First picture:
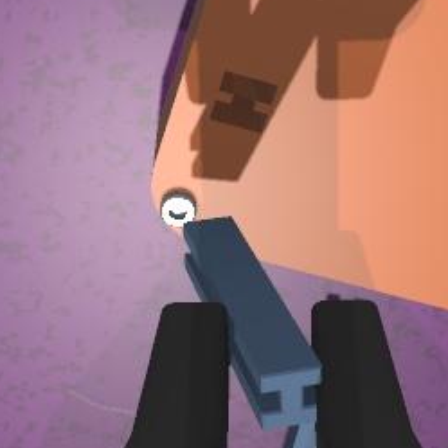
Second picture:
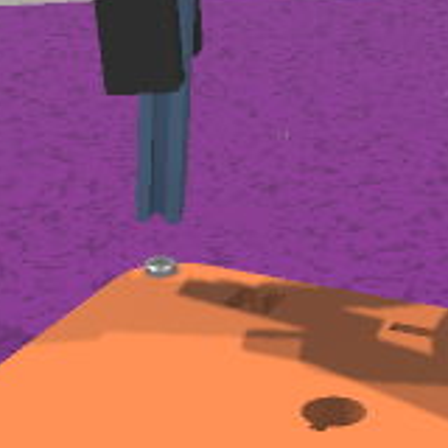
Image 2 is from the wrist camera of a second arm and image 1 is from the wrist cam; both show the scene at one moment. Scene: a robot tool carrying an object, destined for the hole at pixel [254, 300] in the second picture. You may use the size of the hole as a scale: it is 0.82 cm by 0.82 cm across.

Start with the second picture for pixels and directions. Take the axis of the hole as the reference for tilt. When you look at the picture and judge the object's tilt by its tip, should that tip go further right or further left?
The tip should go further right.
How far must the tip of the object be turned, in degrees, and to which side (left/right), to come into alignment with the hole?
3 degrees, right
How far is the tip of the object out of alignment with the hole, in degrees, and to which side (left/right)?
3 degrees, left
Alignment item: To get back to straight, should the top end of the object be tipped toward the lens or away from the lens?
The top end should be tipped 14° away from the lens.
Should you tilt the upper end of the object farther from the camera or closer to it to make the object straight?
farther
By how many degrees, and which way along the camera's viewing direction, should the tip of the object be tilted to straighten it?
14° toward the camera
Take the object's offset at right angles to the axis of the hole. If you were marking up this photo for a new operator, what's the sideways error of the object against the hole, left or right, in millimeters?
Left, 15.0 mm
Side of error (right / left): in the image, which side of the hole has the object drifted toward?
Left
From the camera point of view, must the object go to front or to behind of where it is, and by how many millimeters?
To front, 8.2 mm
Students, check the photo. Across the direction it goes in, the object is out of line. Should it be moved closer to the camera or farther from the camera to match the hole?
Closer
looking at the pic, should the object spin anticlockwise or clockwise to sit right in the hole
clockwise
